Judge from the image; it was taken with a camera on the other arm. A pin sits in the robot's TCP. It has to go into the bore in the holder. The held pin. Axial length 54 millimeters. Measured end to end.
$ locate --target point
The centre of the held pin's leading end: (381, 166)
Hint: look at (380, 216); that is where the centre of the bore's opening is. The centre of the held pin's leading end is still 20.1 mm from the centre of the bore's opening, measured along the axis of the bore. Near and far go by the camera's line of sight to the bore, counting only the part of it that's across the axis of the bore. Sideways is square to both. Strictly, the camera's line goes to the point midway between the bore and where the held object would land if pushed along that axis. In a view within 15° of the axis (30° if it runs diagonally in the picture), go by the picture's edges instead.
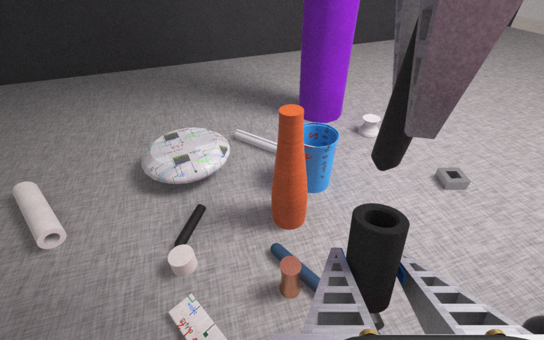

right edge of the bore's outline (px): (397, 220)
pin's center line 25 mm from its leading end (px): (402, 118)
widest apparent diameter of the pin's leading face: 11 px
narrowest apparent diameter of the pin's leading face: 8 px
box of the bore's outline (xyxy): [364, 208, 397, 226]
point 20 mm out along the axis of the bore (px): (389, 171)
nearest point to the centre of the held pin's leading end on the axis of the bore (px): (389, 170)
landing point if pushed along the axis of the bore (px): (373, 211)
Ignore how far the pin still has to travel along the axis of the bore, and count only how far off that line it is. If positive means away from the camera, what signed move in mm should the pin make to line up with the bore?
-2.5 mm
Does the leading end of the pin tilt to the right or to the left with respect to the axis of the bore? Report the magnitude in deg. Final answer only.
left, 8°
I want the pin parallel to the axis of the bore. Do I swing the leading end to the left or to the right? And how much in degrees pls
right, 8°
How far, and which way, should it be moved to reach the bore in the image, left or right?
2.8 mm right
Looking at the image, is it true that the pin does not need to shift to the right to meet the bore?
No
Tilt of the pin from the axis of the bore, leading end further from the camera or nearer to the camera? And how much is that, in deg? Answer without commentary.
further, 30°
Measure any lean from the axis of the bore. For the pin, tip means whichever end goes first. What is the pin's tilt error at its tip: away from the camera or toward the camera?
The tip is off by 30° away from the camera.
